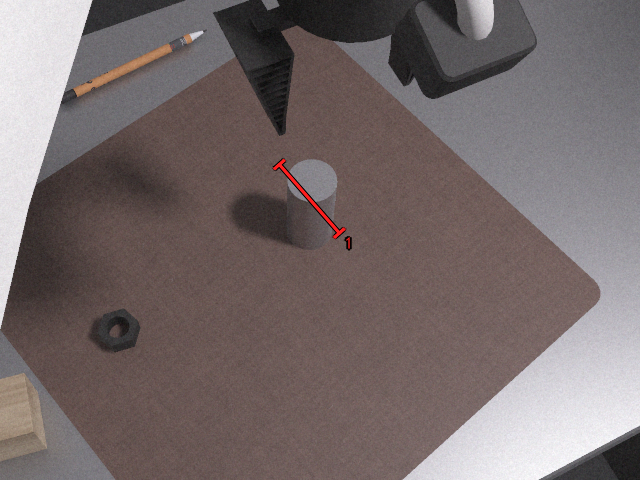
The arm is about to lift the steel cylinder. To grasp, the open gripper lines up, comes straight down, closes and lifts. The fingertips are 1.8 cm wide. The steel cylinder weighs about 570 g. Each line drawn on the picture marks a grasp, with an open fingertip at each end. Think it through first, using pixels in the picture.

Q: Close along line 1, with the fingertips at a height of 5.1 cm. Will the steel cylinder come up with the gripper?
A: Open fingertips: (279, 164) and (339, 233)
Way in: clear.
The fingers overlap it by 2.3 cm from their tips.
Width at the pads: 3.5 cm
Once gripped, the pads press on it head-on.
Weight: about 570 g
Center of mass: (310, 206), 0.2 cm horizontally from the middle of where it's gripped
The pads can hold that.
Answer: Yes
